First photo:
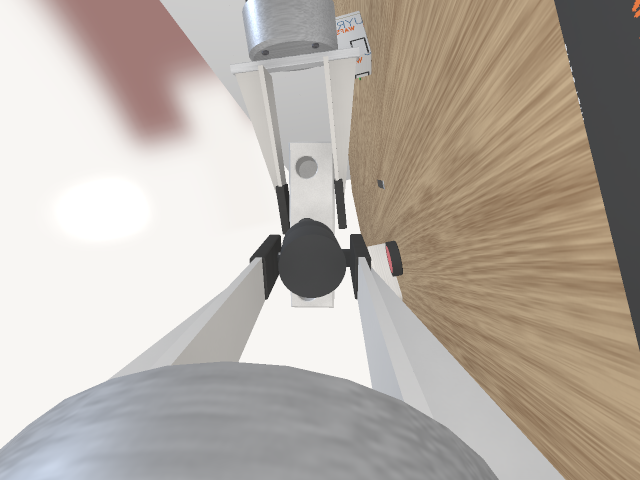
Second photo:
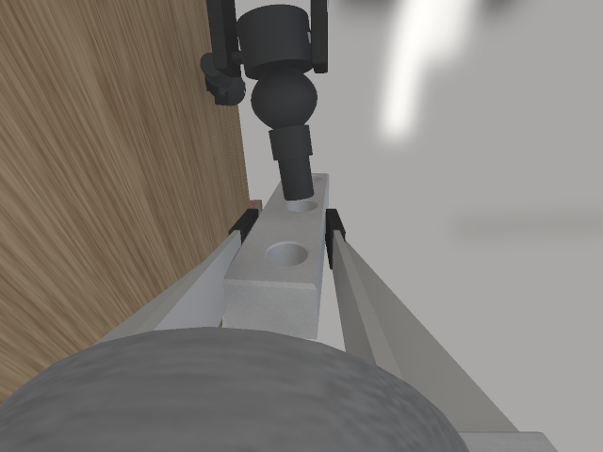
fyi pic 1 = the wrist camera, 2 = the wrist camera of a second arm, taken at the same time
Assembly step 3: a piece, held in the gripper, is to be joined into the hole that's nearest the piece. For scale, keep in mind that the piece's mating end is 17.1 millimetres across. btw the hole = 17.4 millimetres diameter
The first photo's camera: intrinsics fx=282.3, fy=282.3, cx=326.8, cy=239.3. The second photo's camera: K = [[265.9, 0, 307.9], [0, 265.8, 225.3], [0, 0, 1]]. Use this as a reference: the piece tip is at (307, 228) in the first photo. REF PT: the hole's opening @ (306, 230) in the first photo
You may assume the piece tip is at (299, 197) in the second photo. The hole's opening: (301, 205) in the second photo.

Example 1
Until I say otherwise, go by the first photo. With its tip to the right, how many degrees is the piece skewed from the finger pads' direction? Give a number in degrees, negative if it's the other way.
-7

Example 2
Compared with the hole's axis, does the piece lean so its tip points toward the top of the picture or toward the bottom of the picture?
up

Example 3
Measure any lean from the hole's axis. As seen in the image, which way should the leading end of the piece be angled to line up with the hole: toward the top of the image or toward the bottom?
bottom

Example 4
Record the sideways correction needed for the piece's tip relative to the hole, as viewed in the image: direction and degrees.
Right, 8°

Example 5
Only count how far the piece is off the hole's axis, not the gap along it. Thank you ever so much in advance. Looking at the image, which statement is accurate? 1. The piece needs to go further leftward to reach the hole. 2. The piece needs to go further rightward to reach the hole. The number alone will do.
1

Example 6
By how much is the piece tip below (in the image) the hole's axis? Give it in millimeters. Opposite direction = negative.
-2
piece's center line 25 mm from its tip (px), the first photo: (308, 236)
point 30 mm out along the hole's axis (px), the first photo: (301, 233)
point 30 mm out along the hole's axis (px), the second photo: (300, 152)
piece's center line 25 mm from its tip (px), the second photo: (292, 151)
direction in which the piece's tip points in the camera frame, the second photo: [0.14, 0.95, 0.29]
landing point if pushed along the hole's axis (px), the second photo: (299, 206)
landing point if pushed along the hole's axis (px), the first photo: (307, 227)

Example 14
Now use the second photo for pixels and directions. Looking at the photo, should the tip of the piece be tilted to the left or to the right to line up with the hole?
To the left.

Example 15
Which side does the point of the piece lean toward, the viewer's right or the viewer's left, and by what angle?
The viewer's right, 7°
